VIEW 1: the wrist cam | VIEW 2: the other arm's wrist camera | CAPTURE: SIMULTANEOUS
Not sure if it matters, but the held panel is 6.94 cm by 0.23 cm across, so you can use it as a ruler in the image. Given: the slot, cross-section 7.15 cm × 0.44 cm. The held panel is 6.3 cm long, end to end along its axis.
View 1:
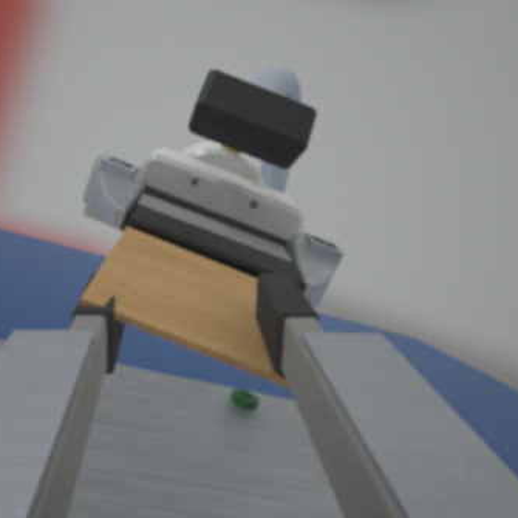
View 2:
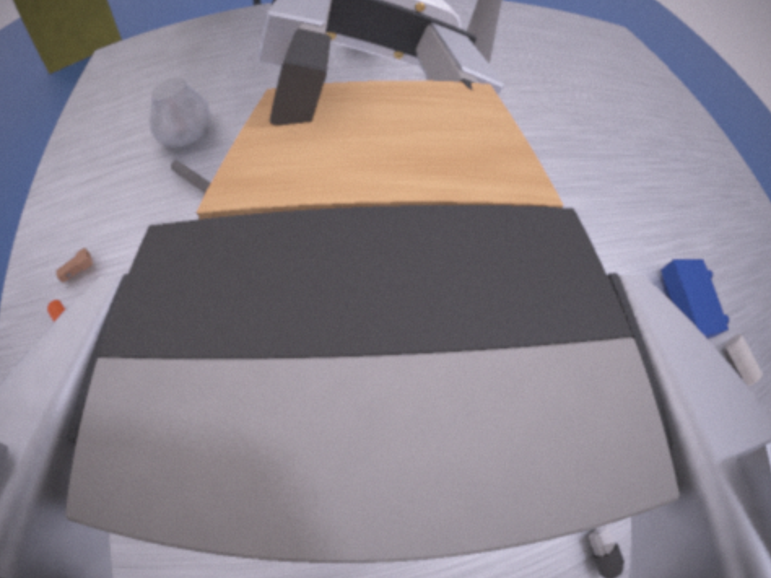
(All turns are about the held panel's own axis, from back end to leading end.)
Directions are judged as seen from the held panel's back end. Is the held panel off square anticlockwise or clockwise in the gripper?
clockwise

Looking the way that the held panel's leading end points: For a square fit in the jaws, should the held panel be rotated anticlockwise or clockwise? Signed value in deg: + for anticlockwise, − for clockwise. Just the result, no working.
21

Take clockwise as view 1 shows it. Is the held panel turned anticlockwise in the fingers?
no

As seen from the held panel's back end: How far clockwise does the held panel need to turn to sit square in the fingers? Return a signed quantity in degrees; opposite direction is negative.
-21
